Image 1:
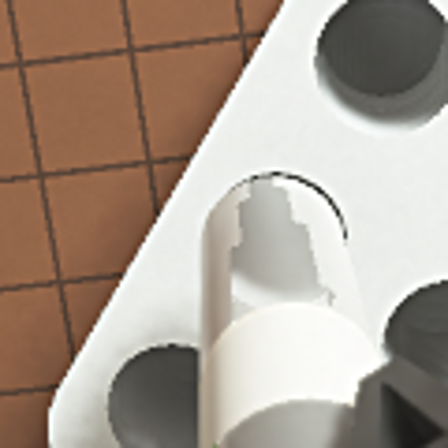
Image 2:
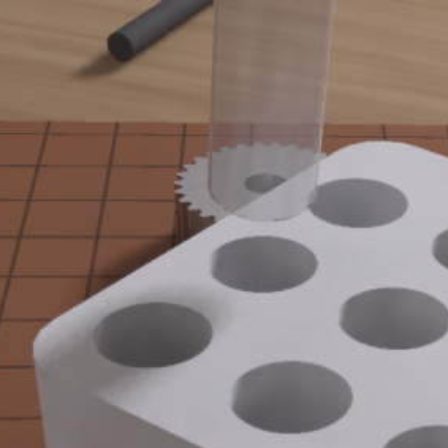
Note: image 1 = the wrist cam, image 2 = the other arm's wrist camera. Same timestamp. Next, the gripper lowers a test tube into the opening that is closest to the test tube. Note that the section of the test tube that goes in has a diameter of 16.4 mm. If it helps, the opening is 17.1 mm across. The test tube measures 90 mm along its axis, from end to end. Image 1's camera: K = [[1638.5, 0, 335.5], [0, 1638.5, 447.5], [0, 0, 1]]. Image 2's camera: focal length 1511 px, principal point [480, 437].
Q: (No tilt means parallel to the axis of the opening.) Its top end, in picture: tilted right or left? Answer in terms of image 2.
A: right

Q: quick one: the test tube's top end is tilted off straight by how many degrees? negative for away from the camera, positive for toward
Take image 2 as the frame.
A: +6°

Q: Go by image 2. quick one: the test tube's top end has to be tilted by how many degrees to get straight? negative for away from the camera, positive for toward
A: -6°

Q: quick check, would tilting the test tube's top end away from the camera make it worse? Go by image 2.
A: no

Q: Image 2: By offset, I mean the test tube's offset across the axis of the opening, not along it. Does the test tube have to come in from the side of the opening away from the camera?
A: Yes

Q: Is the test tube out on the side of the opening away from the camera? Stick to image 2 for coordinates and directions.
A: Yes

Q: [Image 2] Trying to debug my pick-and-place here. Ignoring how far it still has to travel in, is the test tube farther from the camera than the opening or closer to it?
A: Farther
